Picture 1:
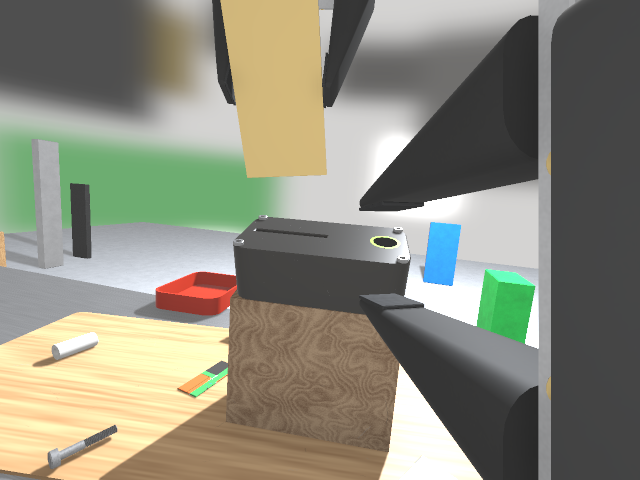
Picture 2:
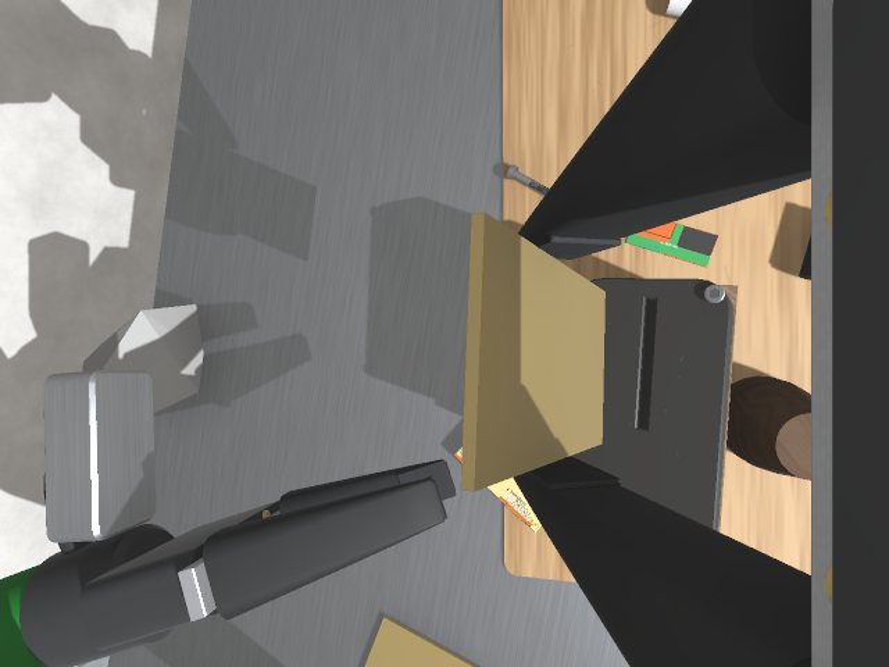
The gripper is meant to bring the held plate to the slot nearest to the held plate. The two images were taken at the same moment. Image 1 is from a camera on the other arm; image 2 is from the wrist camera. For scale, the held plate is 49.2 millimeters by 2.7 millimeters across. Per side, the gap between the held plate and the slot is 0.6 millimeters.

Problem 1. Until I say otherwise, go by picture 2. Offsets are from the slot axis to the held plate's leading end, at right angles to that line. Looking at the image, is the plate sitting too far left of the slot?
Yes
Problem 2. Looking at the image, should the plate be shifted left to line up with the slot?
No
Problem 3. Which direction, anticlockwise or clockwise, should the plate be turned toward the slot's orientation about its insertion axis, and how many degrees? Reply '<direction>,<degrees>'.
clockwise,4
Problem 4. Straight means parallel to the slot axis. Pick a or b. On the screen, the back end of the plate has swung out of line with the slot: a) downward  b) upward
b
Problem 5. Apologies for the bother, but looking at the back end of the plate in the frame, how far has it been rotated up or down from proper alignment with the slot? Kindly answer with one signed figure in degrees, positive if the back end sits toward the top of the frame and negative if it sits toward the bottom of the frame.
+5°
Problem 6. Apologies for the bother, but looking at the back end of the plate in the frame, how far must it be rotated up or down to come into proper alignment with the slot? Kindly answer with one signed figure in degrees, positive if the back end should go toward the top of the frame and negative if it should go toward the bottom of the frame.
-5°
